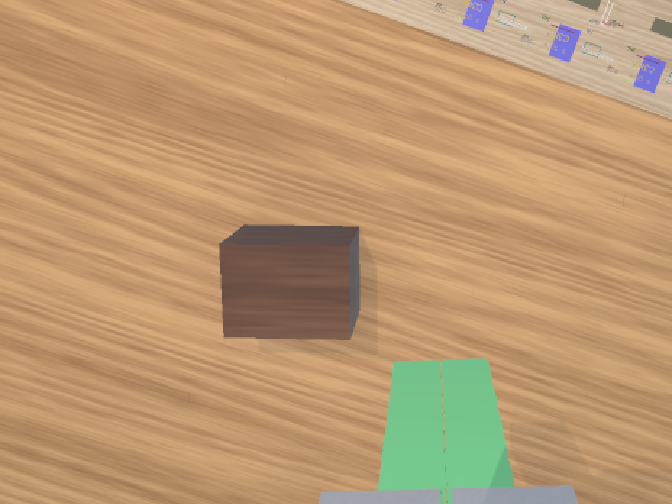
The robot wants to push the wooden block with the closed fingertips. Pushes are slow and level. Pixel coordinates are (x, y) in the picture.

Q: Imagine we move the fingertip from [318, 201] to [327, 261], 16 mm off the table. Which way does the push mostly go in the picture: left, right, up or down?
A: down

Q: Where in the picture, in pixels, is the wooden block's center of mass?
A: [294, 279]

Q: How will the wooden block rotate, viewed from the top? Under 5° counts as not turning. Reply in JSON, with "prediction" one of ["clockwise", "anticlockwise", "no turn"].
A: {"prediction": "clockwise"}
